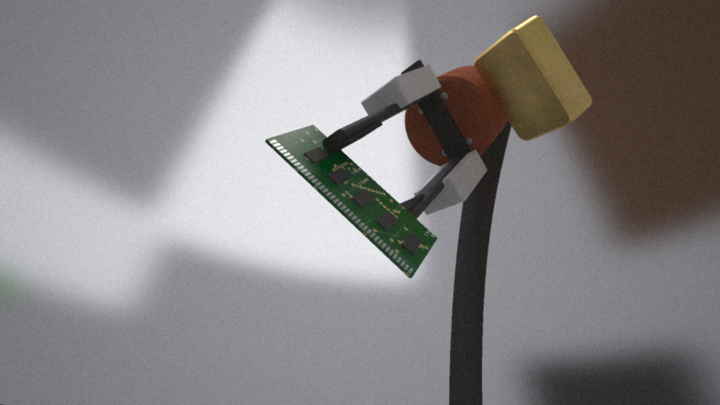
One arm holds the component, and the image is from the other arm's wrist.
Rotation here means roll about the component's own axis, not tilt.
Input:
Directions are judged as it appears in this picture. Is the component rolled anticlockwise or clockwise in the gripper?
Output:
Anticlockwise
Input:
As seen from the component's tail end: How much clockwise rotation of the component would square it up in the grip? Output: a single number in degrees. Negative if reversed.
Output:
-21
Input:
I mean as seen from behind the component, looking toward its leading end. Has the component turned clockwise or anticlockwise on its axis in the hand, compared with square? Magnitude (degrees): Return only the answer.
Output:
21 degrees clockwise
